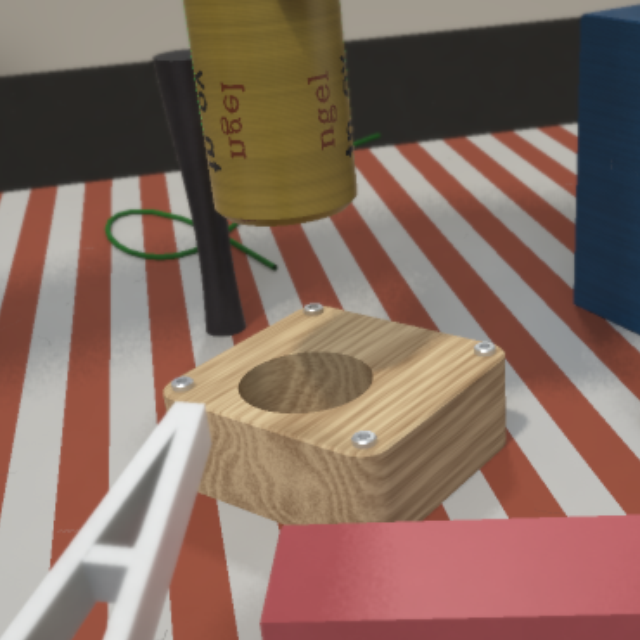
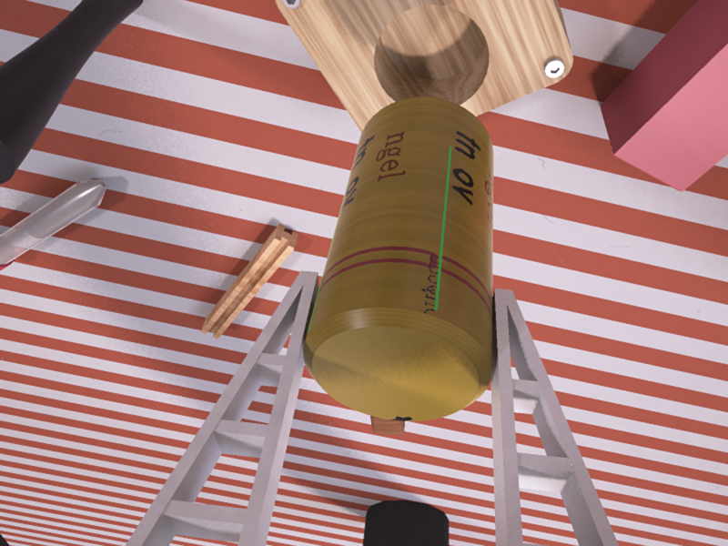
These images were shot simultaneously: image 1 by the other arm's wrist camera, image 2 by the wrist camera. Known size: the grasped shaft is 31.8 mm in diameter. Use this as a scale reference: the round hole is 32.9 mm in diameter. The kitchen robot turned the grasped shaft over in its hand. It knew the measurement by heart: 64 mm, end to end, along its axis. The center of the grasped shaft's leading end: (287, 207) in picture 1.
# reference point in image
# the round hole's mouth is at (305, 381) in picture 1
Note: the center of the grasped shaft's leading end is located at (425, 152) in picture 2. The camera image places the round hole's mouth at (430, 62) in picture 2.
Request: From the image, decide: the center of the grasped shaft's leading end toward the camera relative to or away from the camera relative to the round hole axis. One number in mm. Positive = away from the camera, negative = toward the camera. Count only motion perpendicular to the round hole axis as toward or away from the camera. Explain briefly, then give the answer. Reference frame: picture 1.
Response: Picture 1: tip at (287, 207), round hole at (305, 381)
Picture 2: tip at (425, 152), round hole at (430, 62)
Let g be the gap along the axis, d the offset away from picture 1's camera, and s the offset to the right in picture 1
s ≈ 0.2 mm
In picture 1 it looks 38.8 mm out along the axis: 0.89 g + 0.45 d = 38.8
In picture 2 it looks 0.4 mm across the axis (right is positive): -0.95 d + 0.3 s = 0.4
Solving: g = 43.8 mm, d = -0.4 mm
Answer: -0.4

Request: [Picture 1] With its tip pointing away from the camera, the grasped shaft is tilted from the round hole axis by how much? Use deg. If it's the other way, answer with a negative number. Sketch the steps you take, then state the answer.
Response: If it were straight, the grasped shaft would be seen about 73° from end-on
It's seen about 75° from end-on
Its rear end leans 75 - 73 = 2° away from the camera, so its tip points toward the camera
Answer: -2

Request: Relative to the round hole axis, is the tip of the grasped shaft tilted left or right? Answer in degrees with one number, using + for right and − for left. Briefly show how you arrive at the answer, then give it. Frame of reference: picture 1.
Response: Tip at (287, 207)
30 mm back along its center line: (270, 67)
If it were straight, that would be at (271, 68)
The difference has a component of 1.7 px left
At about 4.79 px/mm, that's 1.7 / 4.79 = 0.4 mm
Its rear end leans asin(0.4 / 30) = 1° that way, so its tip points right
Answer: 1

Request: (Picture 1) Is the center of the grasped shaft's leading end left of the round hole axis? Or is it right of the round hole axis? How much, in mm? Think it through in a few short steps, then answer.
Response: Tip at (287, 207), round hole at (305, 381)
Gap along the axis ≈ 43.5 mm
Pushed straight in, it lands at (306, 381)
Its miss has a component of 0.8 px right
Scale that way ≈ 4.13 px/mm
Offset = 0.8 / 4.13 = 0.2 mm
Answer: Right, 0.2 mm
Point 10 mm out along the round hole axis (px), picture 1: (301, 343)
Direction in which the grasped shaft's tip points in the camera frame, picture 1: [0.08, 0.89, 0.45]
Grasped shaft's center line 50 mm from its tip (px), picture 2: (402, 315)
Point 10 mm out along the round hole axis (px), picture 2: (429, 80)
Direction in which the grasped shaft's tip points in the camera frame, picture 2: [0.15, -0.73, 0.67]
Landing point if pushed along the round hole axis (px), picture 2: (432, 62)

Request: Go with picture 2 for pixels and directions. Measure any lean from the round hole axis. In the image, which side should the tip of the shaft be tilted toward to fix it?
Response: Left
